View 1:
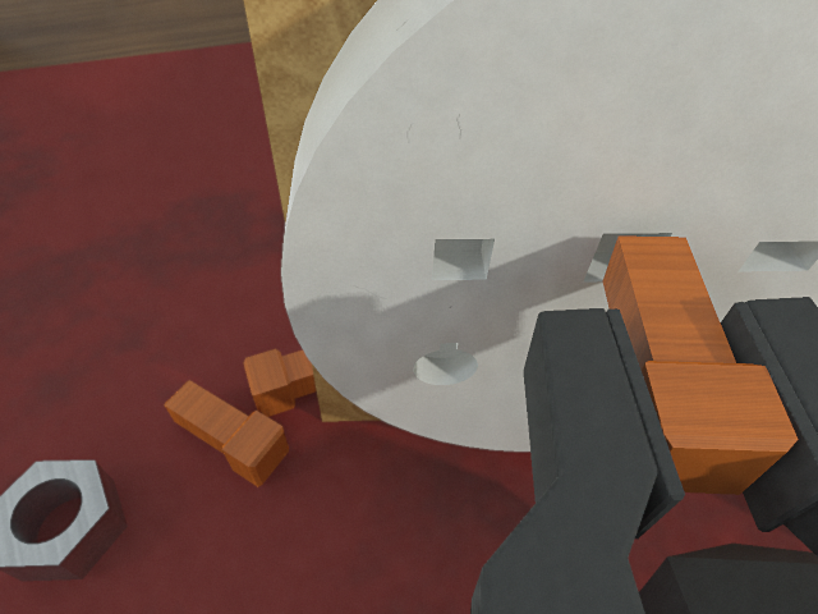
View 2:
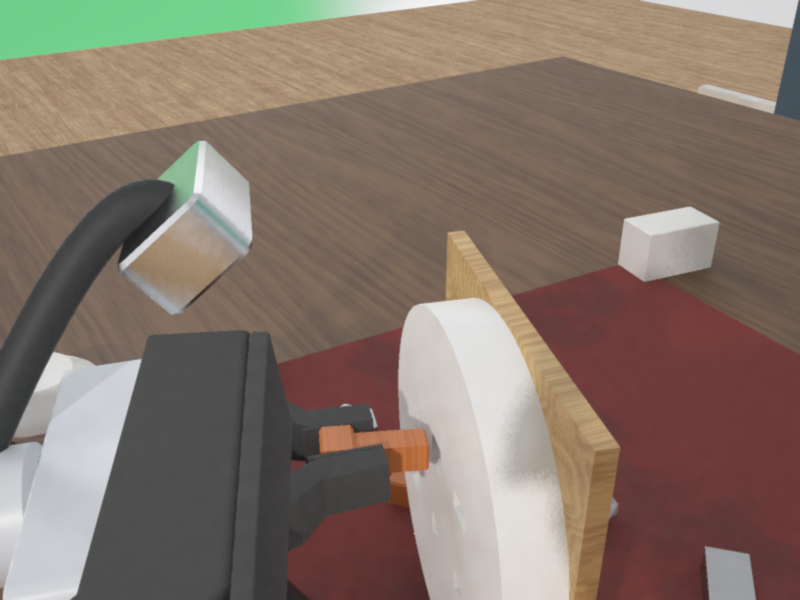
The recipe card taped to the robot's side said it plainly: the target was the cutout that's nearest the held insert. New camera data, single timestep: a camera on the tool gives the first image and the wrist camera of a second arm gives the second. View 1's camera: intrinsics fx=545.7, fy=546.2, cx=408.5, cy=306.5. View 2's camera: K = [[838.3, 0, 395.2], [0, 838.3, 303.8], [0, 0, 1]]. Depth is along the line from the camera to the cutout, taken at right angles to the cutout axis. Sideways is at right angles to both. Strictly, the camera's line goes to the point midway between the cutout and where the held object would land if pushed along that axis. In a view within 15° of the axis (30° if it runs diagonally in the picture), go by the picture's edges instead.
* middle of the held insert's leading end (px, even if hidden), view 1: (641, 257)
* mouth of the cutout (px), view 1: (625, 258)
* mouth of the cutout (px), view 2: (436, 455)
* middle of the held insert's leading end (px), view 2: (427, 448)
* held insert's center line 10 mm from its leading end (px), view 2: (397, 450)
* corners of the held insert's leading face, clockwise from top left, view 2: (425, 430), (429, 445), (429, 466), (425, 451)
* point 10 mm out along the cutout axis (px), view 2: (407, 459)
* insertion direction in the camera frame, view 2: [0.98, -0.11, 0.19]
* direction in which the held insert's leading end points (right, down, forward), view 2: [0.99, -0.06, 0.10]
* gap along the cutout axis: 3.2 mm
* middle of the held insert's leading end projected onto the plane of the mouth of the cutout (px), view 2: (436, 447)
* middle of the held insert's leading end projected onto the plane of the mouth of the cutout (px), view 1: (634, 242)
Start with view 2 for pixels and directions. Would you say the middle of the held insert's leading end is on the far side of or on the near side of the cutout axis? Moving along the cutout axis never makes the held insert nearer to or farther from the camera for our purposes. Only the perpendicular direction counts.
near side
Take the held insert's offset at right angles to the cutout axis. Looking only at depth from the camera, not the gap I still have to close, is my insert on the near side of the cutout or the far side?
It's on the near side.
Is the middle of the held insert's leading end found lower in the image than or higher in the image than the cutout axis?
higher
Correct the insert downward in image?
Yes
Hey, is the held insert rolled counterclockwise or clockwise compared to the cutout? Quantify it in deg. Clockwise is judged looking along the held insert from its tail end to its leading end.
counterclockwise, 4 degrees
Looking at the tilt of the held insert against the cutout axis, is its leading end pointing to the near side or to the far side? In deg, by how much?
near side, 4 degrees
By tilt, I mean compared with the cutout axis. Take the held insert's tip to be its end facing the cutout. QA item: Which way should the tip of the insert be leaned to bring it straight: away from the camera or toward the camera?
The tip should be leaned 4° away from the camera.
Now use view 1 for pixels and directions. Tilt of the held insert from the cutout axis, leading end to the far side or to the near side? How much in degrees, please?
far side, 4 degrees
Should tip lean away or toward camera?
toward
